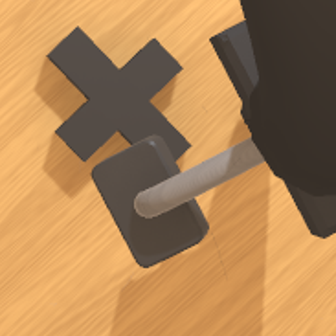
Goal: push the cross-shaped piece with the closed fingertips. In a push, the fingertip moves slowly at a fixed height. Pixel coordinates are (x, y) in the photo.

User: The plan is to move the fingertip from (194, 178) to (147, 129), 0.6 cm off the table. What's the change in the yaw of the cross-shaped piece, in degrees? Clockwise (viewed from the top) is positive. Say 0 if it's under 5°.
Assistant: 0
